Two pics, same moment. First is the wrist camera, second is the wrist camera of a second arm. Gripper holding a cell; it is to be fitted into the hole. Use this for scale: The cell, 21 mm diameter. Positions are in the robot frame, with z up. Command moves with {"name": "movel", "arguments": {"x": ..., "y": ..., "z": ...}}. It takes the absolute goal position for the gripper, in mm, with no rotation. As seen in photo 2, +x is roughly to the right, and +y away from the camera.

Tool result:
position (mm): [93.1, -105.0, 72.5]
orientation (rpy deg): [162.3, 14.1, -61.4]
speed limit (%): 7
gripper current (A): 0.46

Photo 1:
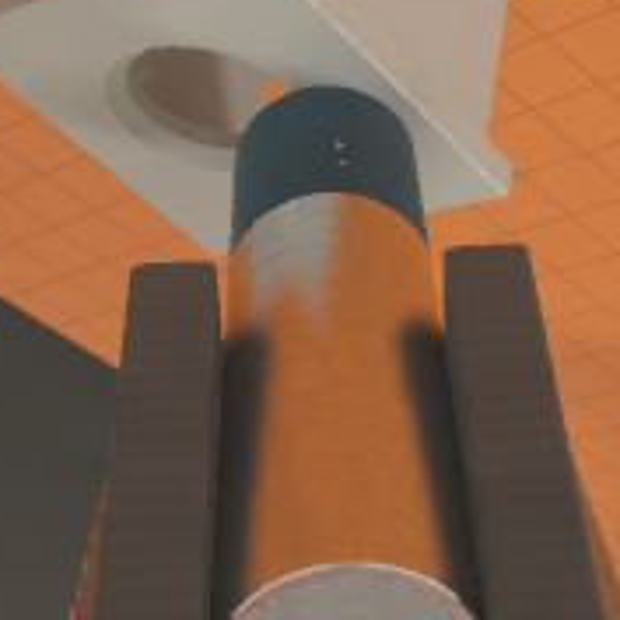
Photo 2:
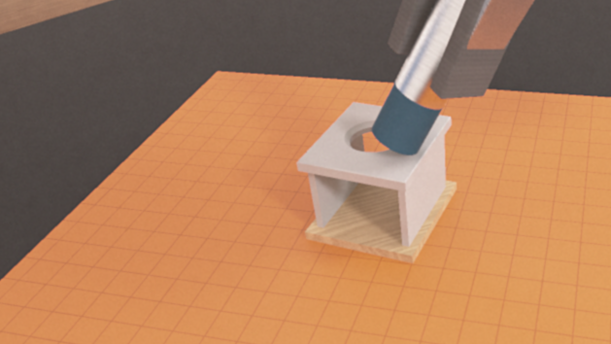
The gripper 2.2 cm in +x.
{"name": "movel", "arguments": {"x": 115.1, "y": -105.0, "z": 72.5}}
